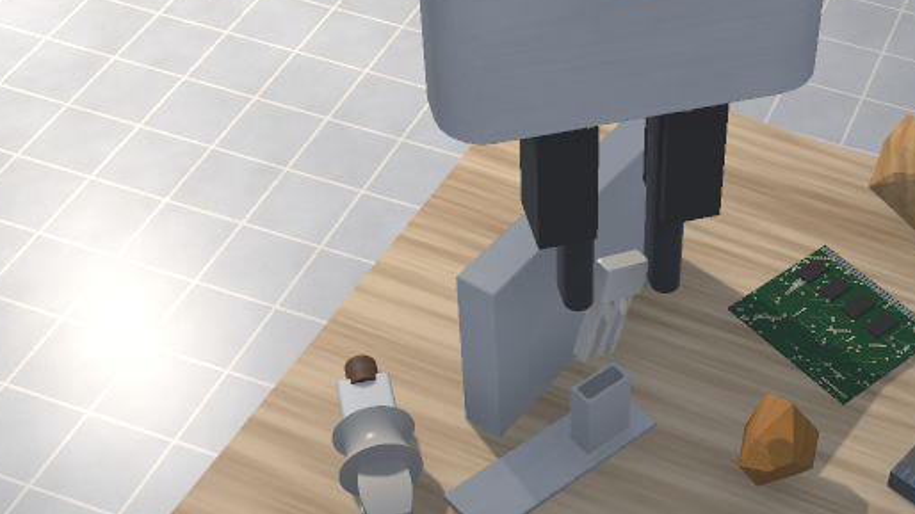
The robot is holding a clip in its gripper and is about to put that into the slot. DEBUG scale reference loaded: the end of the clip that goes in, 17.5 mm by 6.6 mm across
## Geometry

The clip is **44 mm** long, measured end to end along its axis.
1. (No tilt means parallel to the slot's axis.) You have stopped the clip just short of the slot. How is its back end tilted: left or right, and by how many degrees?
Right, 15°
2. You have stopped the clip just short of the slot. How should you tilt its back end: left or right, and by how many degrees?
Left, 15°
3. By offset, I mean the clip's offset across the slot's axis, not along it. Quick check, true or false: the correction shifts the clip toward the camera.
True
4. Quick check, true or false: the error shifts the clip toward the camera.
False
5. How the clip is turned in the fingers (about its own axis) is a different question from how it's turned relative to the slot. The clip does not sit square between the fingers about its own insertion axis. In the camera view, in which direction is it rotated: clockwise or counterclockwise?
Counterclockwise
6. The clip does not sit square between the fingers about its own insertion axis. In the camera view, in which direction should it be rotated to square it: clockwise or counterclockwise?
Clockwise
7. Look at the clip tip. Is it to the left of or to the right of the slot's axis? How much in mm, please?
Left, 3 mm
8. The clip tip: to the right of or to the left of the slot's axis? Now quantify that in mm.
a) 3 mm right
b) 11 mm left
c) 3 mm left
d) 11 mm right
c
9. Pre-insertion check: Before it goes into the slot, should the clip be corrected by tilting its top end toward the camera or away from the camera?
Its top end should be tilted 13° toward the camera.
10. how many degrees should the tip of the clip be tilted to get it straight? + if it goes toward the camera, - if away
-13°
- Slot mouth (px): (600, 382)
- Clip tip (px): (592, 352)
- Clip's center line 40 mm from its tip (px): (621, 268)
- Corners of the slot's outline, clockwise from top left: (576, 388), (612, 365), (625, 376), (588, 399)
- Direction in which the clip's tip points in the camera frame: [-0.30, 0.83, 0.46]
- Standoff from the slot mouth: 10 mm
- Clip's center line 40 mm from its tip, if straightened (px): (593, 281)
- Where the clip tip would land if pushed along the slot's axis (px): (592, 369)
